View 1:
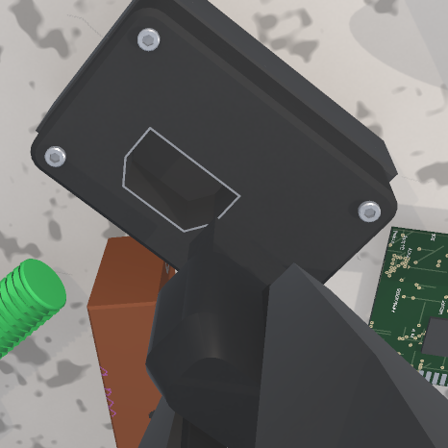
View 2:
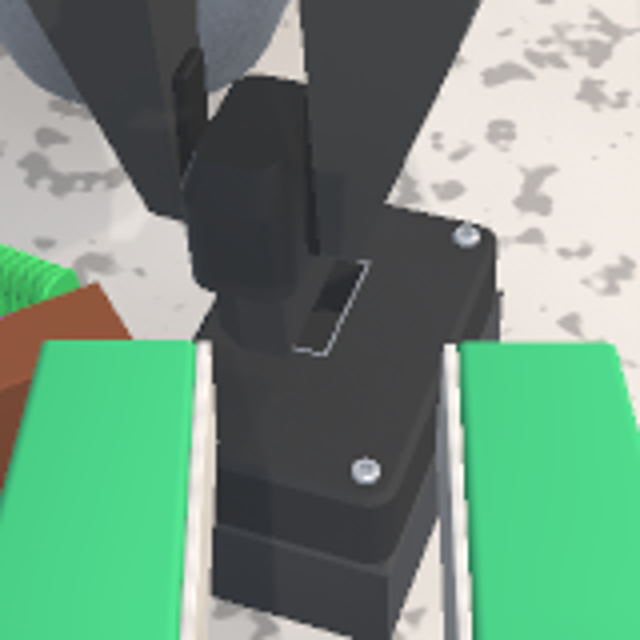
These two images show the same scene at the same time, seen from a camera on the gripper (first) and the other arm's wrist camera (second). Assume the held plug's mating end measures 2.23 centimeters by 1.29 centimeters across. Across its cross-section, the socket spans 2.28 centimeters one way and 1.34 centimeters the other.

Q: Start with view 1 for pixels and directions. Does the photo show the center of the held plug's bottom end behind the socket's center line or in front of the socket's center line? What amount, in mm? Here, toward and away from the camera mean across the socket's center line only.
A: 9.4 mm behind
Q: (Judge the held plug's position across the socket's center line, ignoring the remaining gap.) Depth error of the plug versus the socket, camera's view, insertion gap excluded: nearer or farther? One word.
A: farther
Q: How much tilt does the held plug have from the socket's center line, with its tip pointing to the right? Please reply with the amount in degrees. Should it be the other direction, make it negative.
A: +0.4
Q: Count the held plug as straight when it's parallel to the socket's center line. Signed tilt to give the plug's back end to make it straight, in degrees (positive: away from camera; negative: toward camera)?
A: -2.8°
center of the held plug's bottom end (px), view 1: (239, 271)
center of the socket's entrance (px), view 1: (174, 185)
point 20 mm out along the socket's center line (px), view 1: (165, 230)
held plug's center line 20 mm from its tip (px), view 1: (238, 336)
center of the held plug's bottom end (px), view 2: (274, 301)
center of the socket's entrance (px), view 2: (309, 298)
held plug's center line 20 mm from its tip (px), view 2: (264, 211)
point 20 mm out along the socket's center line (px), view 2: (307, 214)
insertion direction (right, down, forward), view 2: [0.05, 0.72, 0.70]
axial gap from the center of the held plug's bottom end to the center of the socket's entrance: 16.1 mm
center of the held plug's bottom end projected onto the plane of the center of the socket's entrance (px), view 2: (277, 369)
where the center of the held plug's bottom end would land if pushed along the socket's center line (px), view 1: (239, 232)
